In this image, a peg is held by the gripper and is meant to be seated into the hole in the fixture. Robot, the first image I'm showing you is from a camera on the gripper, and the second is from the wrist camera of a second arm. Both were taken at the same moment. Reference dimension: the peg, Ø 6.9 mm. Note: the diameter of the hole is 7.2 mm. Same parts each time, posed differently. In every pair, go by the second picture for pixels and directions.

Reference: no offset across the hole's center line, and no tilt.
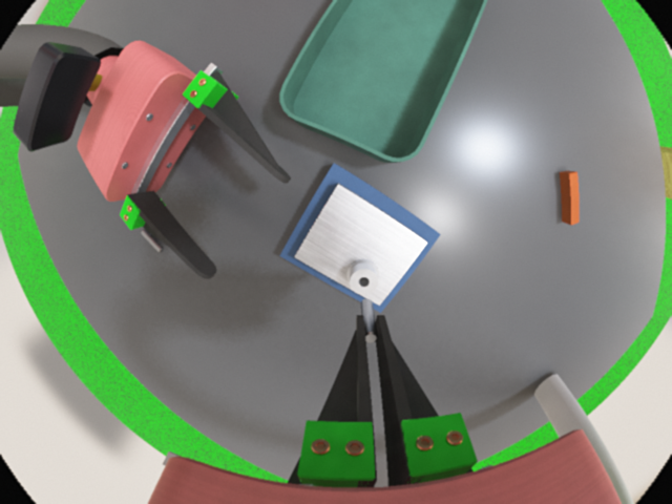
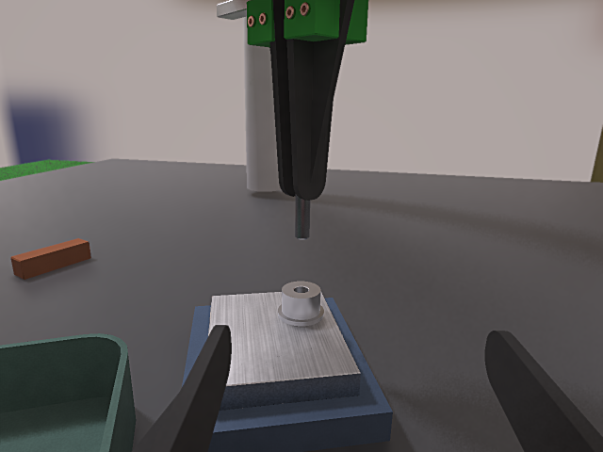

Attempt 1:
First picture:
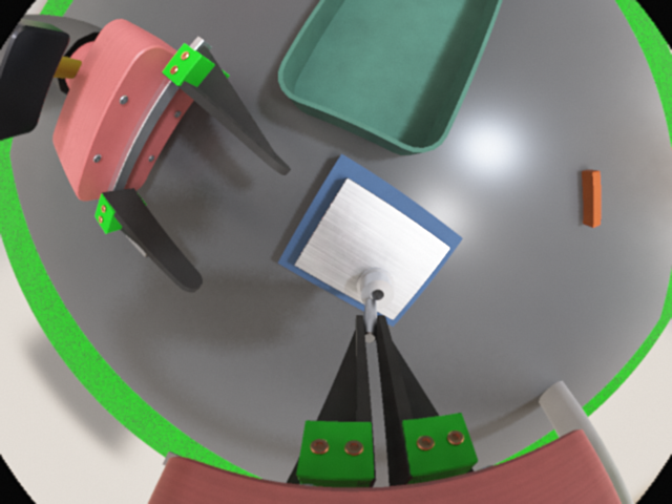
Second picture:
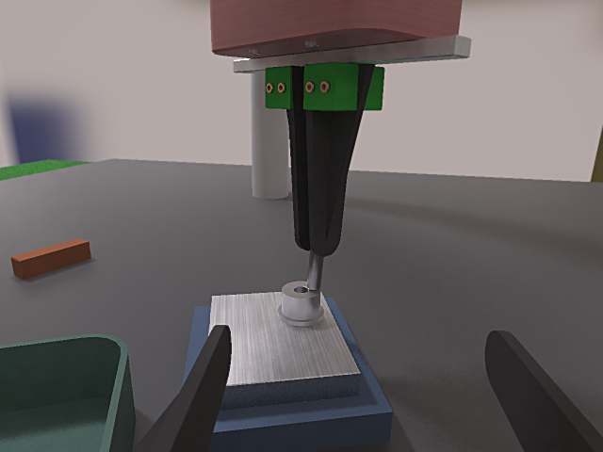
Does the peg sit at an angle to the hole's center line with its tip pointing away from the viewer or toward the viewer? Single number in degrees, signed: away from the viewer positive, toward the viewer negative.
+4

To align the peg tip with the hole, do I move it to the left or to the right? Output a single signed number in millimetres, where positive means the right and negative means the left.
-5.9

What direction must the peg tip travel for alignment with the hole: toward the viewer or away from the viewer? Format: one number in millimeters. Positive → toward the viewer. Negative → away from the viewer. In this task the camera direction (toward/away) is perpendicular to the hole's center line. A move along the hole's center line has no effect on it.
+0.6

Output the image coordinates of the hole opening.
(301, 289)

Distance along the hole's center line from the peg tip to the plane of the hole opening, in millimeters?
0.7 mm
